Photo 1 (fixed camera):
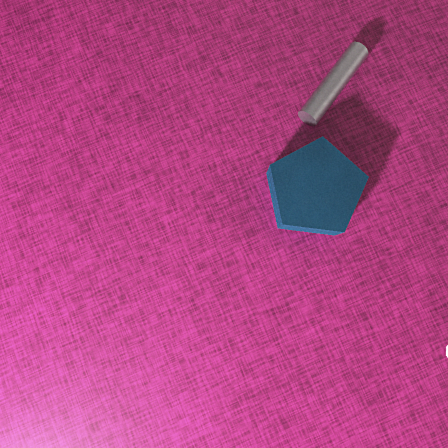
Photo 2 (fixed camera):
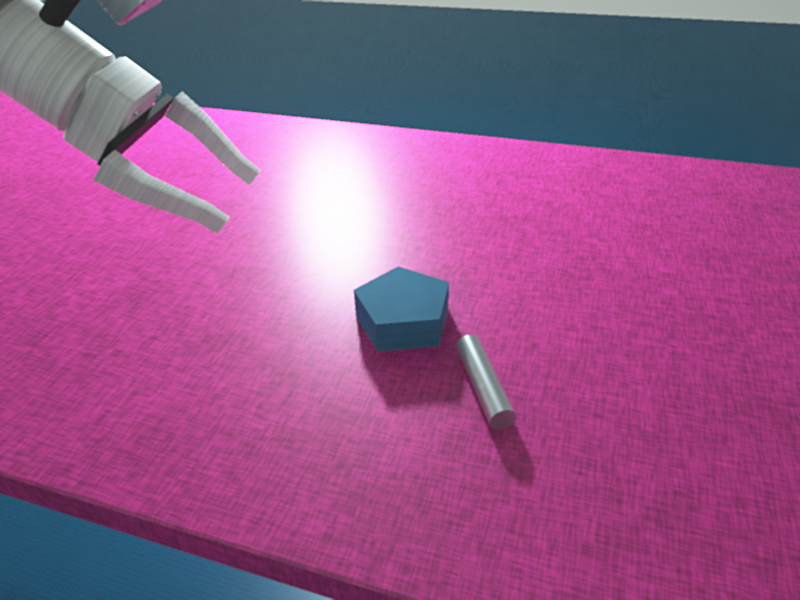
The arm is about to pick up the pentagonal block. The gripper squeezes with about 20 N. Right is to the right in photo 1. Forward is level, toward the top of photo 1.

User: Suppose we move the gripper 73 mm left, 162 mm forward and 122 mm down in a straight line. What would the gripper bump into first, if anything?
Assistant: The pentagonal block
